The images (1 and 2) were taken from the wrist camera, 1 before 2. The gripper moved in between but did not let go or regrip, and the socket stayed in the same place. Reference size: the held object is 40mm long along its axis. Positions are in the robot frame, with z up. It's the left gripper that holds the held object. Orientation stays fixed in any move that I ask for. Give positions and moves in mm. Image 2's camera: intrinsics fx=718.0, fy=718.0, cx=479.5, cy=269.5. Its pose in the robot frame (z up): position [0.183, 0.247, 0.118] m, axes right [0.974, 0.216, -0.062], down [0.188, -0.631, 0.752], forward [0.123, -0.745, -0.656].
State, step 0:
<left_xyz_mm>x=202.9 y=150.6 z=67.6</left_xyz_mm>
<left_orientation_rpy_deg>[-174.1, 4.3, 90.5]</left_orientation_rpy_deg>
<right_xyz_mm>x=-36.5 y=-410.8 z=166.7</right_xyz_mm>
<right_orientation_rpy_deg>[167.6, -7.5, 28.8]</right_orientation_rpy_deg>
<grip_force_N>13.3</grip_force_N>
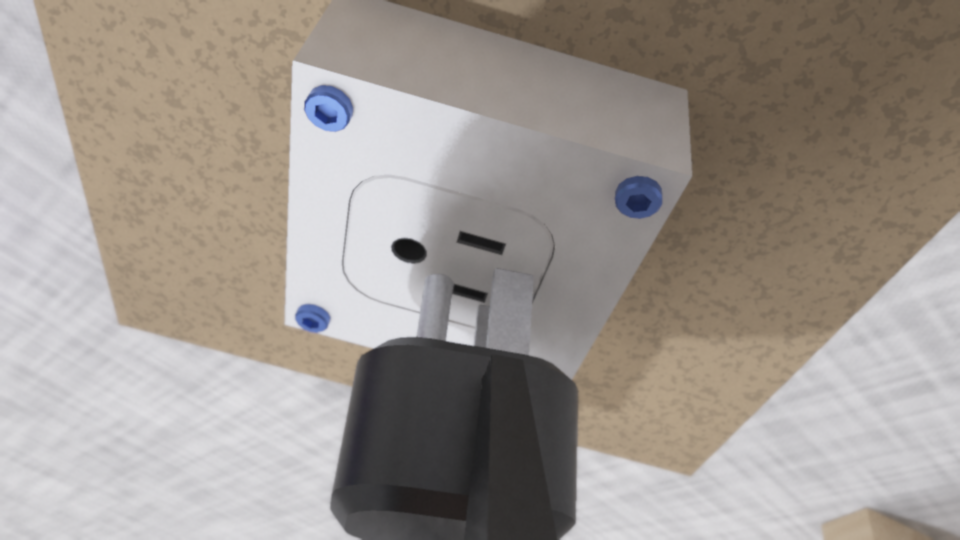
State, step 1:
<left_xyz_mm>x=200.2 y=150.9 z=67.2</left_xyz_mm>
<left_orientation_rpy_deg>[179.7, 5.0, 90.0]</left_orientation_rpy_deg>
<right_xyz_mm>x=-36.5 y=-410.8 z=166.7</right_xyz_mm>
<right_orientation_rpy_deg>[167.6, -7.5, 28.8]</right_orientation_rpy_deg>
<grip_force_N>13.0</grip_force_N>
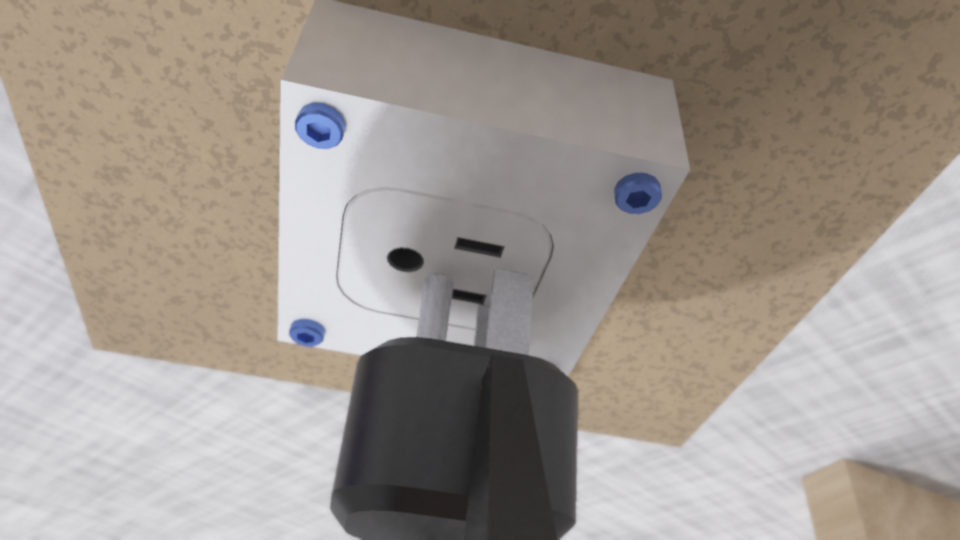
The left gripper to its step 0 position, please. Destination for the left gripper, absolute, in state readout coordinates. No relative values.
x=202.9 y=150.6 z=67.6
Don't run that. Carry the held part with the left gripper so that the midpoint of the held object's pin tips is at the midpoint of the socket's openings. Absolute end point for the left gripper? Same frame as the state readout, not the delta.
x=194.1 y=152.4 z=65.9
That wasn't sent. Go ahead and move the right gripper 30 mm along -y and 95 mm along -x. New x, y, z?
x=-131.5 y=-440.8 z=166.7
